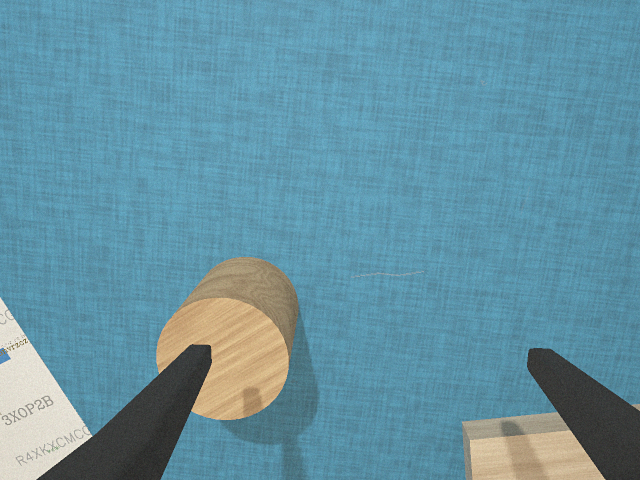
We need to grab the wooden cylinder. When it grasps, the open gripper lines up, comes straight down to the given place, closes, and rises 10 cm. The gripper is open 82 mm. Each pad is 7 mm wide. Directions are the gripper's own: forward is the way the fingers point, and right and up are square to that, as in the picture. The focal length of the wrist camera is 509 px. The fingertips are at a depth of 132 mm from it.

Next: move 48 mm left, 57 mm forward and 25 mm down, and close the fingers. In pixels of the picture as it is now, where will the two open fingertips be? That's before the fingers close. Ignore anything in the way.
(123, 346) and (336, 349)

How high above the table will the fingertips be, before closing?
35 mm

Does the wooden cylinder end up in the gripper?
Yes.
